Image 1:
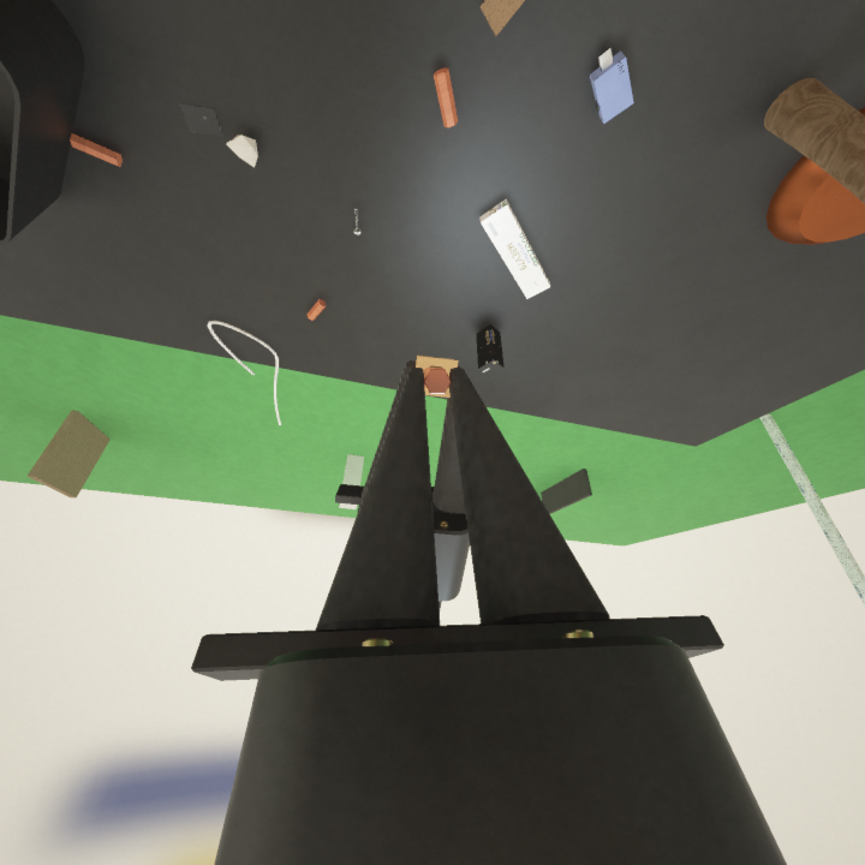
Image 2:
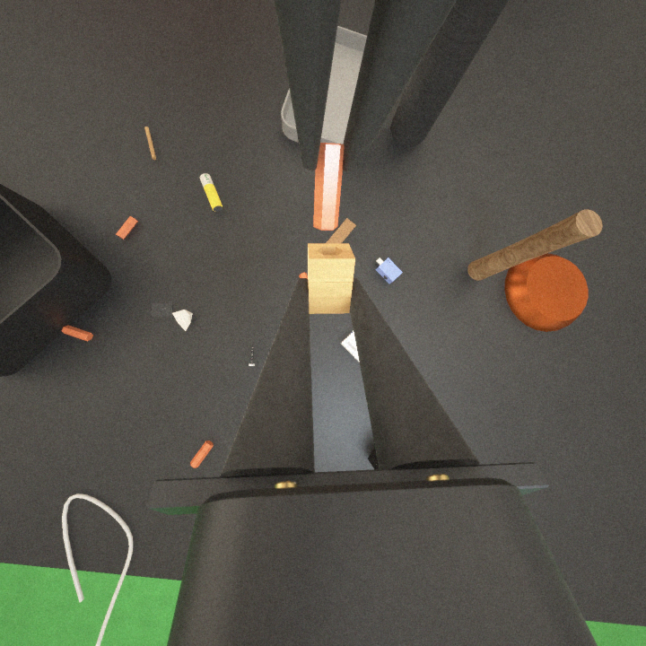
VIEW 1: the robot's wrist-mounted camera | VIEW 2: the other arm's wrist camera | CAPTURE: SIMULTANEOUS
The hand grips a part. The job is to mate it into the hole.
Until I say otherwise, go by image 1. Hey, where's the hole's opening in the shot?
(435, 377)
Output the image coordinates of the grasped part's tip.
(431, 378)
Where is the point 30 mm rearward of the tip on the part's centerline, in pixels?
(437, 381)
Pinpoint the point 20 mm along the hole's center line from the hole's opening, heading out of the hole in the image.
(437, 380)
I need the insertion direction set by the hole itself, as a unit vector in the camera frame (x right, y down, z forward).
[-0.02, -0.21, 0.98]
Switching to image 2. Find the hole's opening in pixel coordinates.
(330, 250)
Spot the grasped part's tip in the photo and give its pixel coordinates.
(325, 227)
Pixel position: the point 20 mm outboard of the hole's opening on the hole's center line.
(332, 204)
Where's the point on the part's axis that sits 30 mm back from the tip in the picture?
(330, 145)
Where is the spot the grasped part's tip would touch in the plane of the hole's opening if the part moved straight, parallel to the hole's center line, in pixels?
(324, 250)
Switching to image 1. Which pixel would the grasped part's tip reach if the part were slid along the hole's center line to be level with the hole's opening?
(430, 376)
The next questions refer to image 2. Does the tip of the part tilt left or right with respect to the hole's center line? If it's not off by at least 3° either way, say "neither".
neither
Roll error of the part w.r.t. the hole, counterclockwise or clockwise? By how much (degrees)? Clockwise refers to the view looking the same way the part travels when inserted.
Counterclockwise, 5.9°
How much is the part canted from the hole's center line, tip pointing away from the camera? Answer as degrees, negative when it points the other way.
-2.5
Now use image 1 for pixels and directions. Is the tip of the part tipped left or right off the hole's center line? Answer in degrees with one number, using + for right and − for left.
-2.0
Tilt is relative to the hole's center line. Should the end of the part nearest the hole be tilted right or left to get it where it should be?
right
